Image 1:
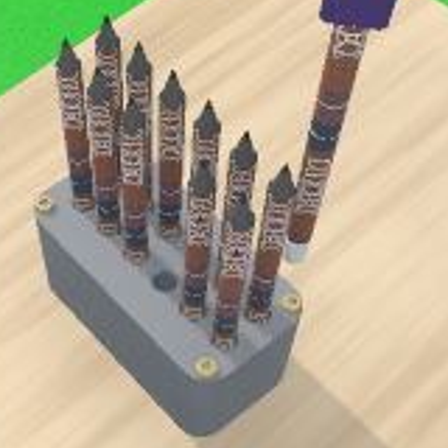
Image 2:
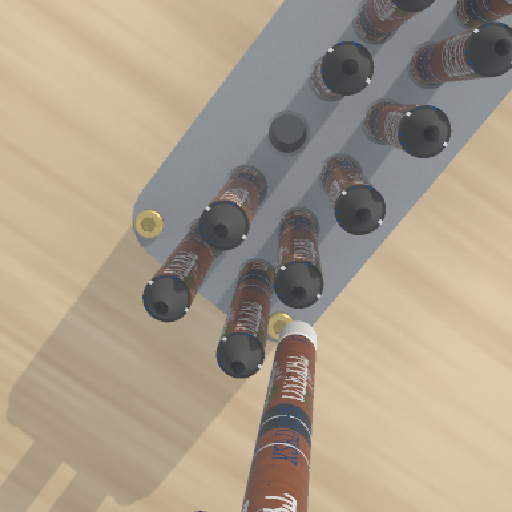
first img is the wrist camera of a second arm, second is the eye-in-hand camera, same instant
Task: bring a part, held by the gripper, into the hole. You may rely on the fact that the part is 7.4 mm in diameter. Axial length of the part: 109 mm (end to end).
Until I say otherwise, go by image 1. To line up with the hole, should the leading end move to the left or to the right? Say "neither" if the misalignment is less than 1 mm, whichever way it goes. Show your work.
Leading end at (293, 255), hole at (164, 280)
Gap along the axis ≈ 20.6 mm
Pushed straight in, it lands at (284, 294)
Its miss has a component of 120.4 px to the right
Scale that way ≈ 3.14 px/mm
Offset = 120.4 / 3.14 = 38.3 mm
Final answer: Left
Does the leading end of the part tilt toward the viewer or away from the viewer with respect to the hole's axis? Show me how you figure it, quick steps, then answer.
If it were straight, the part would be seen about 37° from end-on
It's seen about 35° from end-on
Its back end leans 37 - 35 = 2° toward the viewer, so its leading end points away from the viewer
Final answer: Away
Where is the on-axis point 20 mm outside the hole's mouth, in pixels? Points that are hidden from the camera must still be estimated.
(165, 243)
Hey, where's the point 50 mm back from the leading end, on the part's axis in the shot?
(322, 140)
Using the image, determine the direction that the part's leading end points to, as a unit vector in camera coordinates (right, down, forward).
[0.02, 0.44, 0.90]
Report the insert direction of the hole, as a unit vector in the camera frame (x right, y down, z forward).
[0.02, 0.48, 0.88]
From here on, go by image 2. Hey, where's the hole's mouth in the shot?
(287, 133)
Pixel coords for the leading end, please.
(297, 338)
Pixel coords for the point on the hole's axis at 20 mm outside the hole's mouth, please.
(286, 137)
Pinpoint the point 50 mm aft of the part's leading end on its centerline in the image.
(285, 429)
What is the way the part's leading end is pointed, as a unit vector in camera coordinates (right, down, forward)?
[0.11, -0.24, 0.97]
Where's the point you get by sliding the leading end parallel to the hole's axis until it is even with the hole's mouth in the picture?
(297, 313)
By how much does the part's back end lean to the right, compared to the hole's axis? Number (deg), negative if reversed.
-2
